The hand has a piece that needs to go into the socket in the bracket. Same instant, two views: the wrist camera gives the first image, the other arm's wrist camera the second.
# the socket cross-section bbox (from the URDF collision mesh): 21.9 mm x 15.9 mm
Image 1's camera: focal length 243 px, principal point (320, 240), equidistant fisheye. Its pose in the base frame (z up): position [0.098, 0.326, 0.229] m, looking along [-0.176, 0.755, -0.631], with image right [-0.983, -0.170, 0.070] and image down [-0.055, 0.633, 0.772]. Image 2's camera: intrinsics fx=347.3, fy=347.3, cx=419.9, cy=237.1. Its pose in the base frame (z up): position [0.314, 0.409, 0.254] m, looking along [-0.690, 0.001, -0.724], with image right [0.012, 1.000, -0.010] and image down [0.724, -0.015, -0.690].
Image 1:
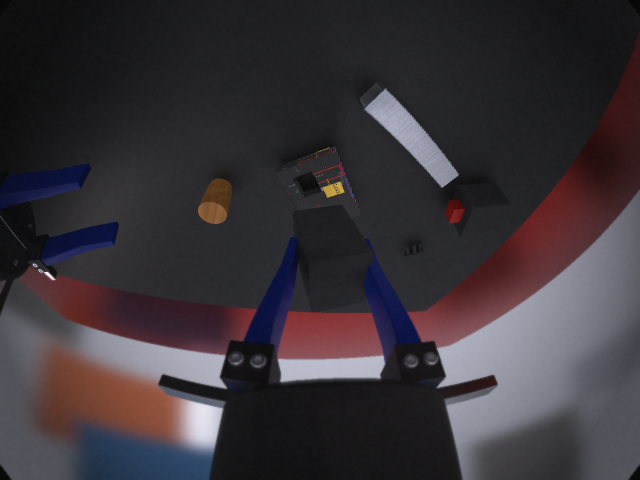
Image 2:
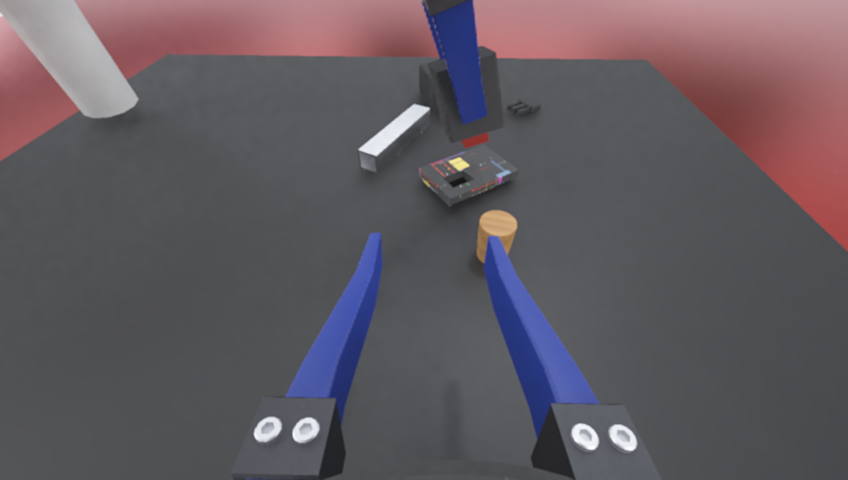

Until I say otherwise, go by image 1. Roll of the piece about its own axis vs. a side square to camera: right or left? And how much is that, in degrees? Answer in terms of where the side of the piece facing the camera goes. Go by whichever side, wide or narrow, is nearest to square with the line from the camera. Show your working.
Across its tip, its midline runs from (306, 225) to (323, 222)
Square to the camera, that would run from (307, 227) to (322, 220)
So it's rolled about 17° right
Answer: 17° right
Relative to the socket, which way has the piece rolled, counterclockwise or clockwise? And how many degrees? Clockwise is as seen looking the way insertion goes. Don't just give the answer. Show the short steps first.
Across its tip, its midline runs from (306, 225) to (323, 222)
Matched to the socket, that would run from (307, 227) to (322, 219)
So it's rolled about 22° clockwise
Answer: 22° clockwise
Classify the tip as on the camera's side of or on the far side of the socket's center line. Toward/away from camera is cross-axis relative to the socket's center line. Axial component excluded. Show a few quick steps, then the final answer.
Image 1: tip at (314, 223), socket at (307, 185)
Image 2: tip at (474, 141), socket at (458, 178)
Let g be the gap along the axis, d the offset away from image 1's camera, and s the offset to the right in image 1
s ≈ 3.6 mm
In image 1 it looks 28.7 mm out along the axis: 0.61 g + 0.79 d - 0.01 s = 28.7
In image 2 it looks 10.4 mm across the axis (right is positive): 0.94 d - 0.33 s = 10.4
Solving: g = 31.1 mm, d = 12.3 mm
Answer: Far side
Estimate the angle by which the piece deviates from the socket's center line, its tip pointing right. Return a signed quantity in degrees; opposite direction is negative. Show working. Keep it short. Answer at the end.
Tip at (314, 223)
50 mm back along its center line: (334, 270)
If it were straight, that would be at (319, 283)
The difference has a component of 15.5 px right
At about 1.68 px/mm, that's 15.5 / 1.68 = 9.2 mm
Its tail end leans asin(9.2 / 50) = 11° that way, so its tip points left
Answer: -11
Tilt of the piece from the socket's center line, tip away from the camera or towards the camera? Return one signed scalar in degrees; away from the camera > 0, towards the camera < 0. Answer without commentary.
13
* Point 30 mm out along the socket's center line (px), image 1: (309, 211)
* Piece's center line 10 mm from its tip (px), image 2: (472, 129)
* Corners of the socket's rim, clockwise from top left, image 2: (442, 177), (463, 169), (474, 179), (453, 187)
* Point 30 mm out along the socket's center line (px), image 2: (461, 147)
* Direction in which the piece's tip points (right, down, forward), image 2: [0.26, 0.76, 0.60]
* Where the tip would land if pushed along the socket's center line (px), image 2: (471, 174)
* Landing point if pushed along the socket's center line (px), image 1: (312, 196)
